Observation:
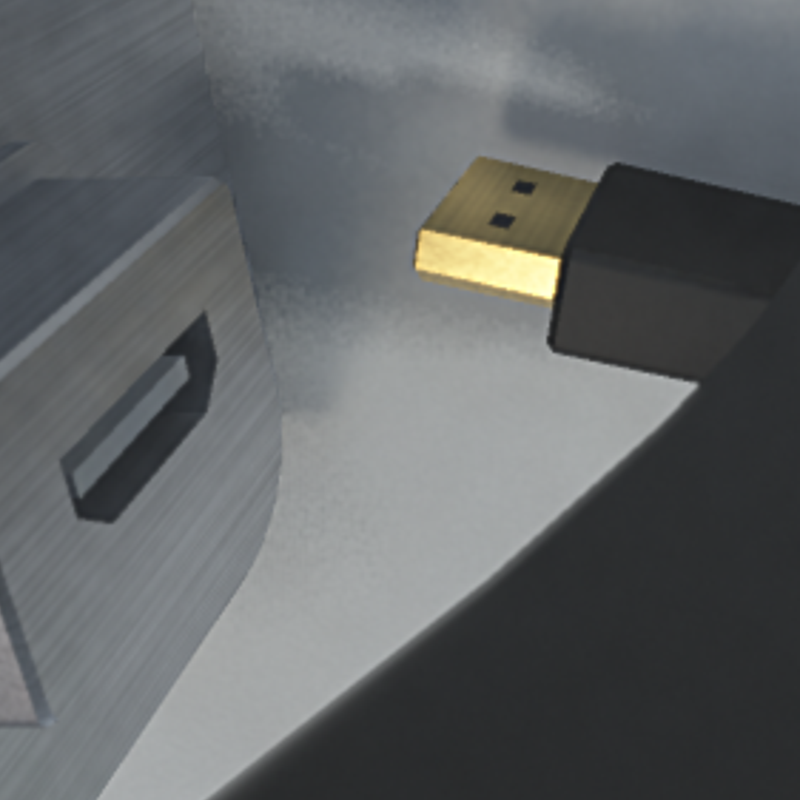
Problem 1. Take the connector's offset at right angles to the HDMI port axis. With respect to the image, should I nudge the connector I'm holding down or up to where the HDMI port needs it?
down
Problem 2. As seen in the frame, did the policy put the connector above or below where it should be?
Above
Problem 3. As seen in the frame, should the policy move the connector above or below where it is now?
Below
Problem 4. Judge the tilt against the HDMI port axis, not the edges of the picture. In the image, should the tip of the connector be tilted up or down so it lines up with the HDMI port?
down
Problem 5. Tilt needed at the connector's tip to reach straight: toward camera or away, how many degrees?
Away, 8°
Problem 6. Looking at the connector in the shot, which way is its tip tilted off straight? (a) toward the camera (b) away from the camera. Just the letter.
a
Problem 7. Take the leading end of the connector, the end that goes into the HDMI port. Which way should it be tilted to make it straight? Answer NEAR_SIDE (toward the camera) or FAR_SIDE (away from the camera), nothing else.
FAR_SIDE
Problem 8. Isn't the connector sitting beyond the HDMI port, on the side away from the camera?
Yes
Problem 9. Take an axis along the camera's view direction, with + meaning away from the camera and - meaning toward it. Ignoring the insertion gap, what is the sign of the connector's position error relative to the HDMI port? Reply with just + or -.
+
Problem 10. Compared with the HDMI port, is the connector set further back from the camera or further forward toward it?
Further back
